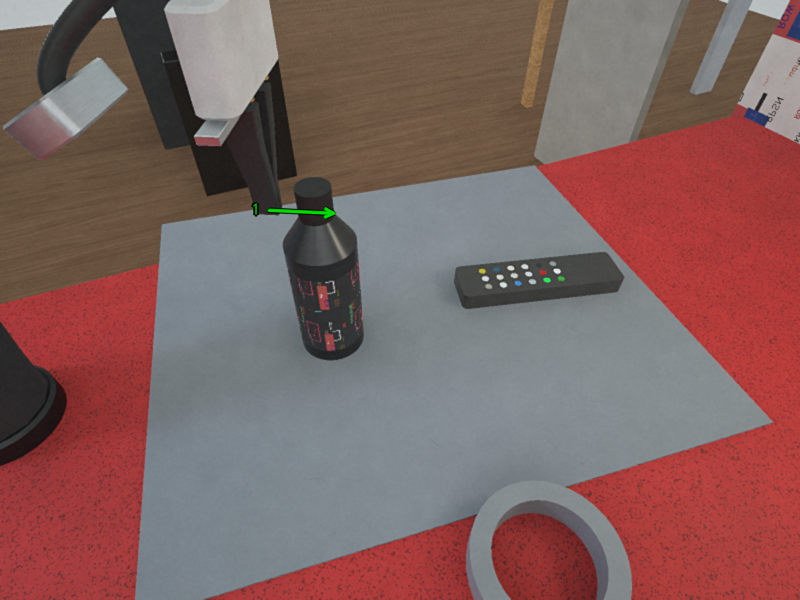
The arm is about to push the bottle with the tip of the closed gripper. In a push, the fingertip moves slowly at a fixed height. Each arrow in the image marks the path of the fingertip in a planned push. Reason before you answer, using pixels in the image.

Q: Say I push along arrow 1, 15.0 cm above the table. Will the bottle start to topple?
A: Center of mass: (326, 284)
Path: (269, 210) to (333, 213)
The push is 15.0 cm up, and the edge of the base is 3.0 cm past the center of mass.
Tipping takes table friction over about 0.2, and most tables have more.
Answer: Yes.
